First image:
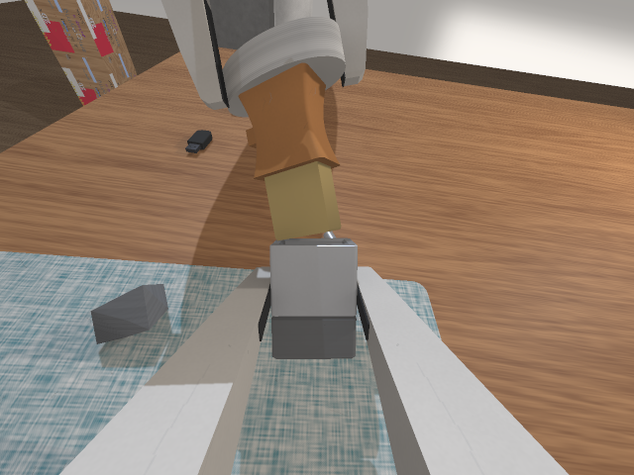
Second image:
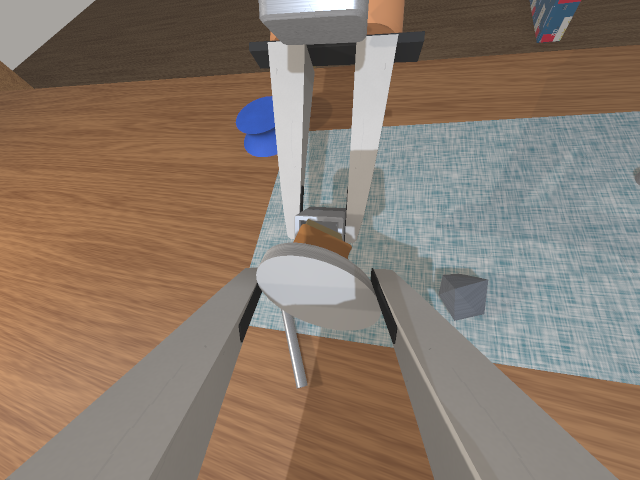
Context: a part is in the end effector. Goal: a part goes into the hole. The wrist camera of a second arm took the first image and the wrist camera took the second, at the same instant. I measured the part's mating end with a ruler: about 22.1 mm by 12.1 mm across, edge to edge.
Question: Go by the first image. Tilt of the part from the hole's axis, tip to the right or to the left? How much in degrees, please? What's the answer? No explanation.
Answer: 10 degrees right
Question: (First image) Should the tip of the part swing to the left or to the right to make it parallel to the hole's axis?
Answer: Left
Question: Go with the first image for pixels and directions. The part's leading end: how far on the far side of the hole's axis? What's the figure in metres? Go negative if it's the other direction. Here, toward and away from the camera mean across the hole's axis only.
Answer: 0.0005
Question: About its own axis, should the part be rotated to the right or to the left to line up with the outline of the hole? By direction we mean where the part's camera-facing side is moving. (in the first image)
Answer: Right
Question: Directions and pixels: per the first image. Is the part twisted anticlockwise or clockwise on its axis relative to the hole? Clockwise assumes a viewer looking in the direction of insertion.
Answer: Clockwise
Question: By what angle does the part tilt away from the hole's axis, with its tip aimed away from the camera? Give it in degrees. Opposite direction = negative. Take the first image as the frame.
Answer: -6
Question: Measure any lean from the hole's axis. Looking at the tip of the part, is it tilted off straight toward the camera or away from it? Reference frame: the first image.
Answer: Toward
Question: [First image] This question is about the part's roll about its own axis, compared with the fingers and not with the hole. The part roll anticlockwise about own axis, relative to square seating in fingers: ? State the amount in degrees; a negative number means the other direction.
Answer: -25
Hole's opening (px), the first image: (313, 241)
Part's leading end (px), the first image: (309, 235)
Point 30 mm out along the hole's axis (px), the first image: (313, 159)
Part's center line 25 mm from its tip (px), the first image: (297, 169)
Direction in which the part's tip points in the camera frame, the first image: [0.18, 0.98, 0.02]
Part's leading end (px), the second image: (320, 234)
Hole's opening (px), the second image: (318, 232)
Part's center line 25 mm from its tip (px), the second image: (320, 250)
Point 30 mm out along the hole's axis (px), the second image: (307, 246)
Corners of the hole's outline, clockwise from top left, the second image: (300, 221), (337, 223), (336, 244), (299, 241)
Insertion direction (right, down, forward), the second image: [0.18, -0.25, 0.95]
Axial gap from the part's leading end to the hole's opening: 0.0023 m
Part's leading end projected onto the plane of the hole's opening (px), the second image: (321, 233)
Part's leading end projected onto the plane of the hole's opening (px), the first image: (309, 241)
